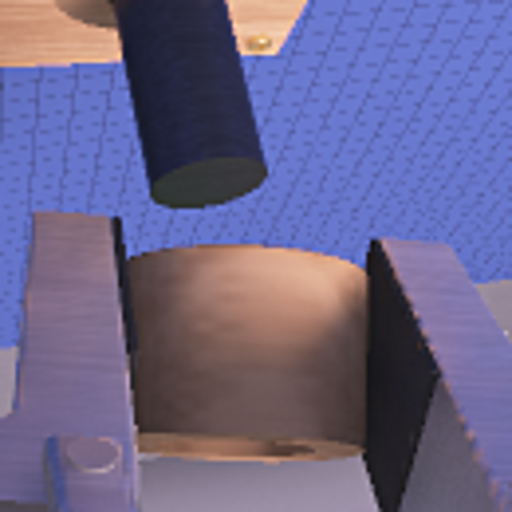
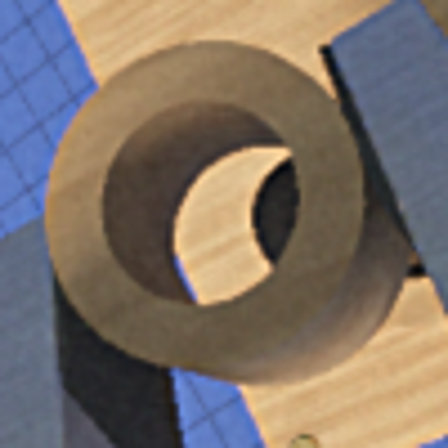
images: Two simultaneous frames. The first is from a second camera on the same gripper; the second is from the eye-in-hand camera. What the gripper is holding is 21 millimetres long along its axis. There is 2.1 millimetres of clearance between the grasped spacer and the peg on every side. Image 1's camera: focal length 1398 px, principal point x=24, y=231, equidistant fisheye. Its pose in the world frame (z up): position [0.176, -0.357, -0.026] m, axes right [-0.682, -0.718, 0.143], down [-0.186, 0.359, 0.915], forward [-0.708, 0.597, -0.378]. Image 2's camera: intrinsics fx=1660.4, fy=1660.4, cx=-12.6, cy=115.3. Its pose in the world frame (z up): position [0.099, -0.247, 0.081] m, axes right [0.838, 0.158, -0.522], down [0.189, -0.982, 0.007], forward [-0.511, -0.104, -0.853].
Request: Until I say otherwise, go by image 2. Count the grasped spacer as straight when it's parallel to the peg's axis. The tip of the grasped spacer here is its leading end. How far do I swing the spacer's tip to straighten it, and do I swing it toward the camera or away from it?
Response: 8°, toward the camera

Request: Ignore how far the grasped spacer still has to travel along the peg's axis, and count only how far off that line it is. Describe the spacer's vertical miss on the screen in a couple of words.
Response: Too far down

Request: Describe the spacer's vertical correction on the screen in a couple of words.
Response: Move it up

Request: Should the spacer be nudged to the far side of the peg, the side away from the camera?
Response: No

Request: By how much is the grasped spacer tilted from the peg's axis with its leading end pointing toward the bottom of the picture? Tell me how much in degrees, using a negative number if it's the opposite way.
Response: +12

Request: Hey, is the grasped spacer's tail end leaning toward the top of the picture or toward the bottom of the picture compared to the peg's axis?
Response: Up
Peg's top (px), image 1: x=209, y=184
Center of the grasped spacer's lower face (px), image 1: x=241, y=275
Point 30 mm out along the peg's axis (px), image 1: x=256, y=413
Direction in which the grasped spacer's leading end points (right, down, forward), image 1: [0.07, -0.97, 0.25]
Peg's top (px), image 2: x=315, y=219
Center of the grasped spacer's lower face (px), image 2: x=263, y=237
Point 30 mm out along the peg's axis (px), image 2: x=203, y=238
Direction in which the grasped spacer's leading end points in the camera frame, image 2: [0.43, 0.23, 0.87]
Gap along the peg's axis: 13 mm
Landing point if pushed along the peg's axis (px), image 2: x=306, y=229
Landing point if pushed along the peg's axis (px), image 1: x=221, y=181
